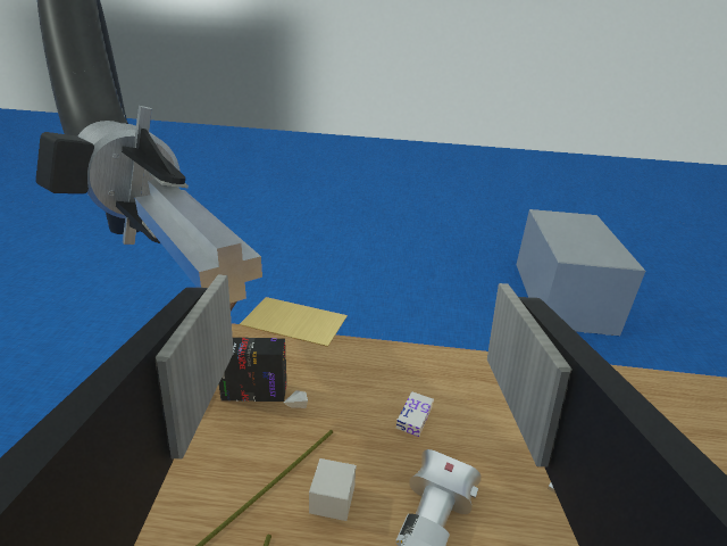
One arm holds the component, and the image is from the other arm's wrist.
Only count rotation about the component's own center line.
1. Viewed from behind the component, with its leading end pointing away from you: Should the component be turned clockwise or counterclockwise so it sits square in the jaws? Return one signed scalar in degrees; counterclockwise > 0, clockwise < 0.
17

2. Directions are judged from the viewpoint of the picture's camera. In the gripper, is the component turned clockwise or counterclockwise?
Counterclockwise
